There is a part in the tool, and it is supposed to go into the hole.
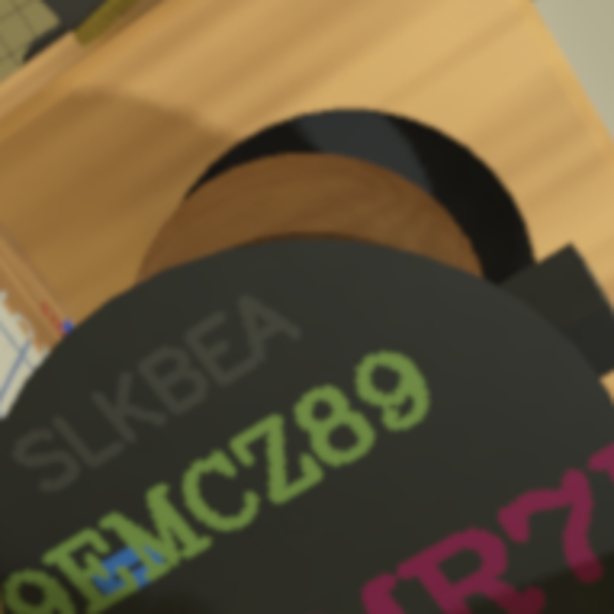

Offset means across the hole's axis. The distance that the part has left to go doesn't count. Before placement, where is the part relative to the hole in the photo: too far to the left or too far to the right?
It's too far to the left.

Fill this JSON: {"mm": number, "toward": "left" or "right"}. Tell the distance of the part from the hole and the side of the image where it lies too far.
{"mm": 3.4, "toward": "left"}

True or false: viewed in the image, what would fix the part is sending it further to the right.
True
